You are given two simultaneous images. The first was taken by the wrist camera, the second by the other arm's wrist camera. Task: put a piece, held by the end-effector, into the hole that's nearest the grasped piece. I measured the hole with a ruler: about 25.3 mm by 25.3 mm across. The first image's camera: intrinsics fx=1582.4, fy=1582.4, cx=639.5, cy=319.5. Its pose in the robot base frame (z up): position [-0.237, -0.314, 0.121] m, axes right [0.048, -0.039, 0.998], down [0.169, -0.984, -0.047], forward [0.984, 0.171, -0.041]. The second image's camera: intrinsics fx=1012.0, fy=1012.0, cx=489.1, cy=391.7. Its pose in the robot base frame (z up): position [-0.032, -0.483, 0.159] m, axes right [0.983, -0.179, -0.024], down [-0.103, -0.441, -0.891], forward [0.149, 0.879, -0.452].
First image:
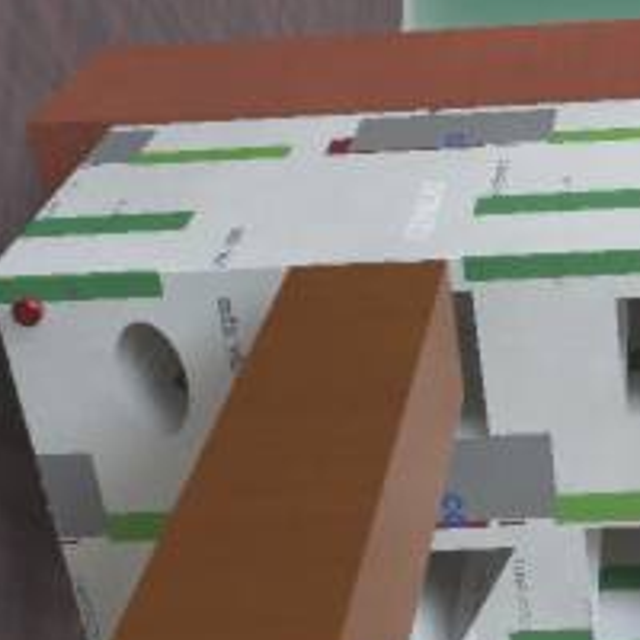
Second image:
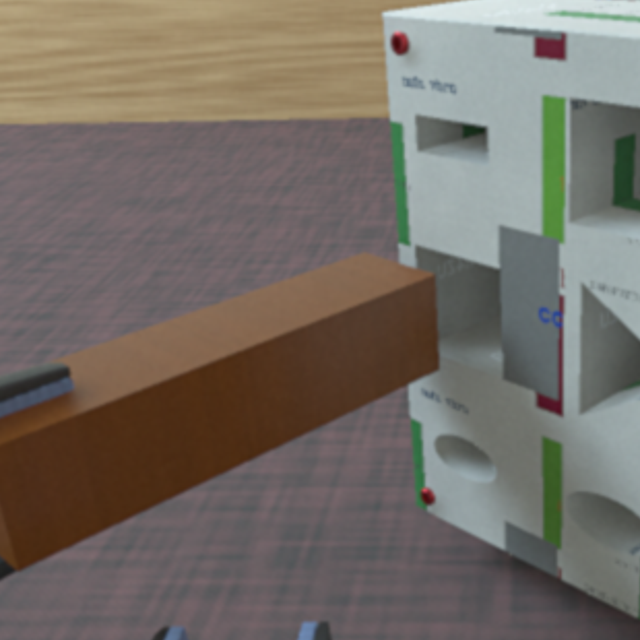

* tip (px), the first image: (379, 332)
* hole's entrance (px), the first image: (397, 369)
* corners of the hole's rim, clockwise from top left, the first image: (300, 298), (472, 290), (490, 437), (326, 444)
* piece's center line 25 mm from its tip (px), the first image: (348, 423)
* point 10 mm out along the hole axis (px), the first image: (387, 403)
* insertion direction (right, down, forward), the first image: [0.01, -0.47, 0.88]
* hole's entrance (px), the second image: (458, 311)
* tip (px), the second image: (402, 310)
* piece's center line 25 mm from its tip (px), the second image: (313, 347)
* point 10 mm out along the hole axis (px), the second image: (425, 325)
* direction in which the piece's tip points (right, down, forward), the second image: [0.67, -0.35, 0.66]
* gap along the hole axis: 7.2 mm
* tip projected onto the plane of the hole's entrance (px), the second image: (425, 301)
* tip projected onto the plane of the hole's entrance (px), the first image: (386, 308)
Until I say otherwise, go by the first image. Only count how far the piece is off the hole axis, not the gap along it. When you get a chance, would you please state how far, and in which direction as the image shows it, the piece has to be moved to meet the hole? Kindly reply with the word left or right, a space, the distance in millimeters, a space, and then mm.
right 4.2 mm
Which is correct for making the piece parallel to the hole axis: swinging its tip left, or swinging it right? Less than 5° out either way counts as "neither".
neither
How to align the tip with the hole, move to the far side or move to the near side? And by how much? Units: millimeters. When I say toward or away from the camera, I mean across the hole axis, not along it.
9.4 mm to the far side
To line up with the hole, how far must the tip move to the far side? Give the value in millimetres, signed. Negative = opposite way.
+9.4
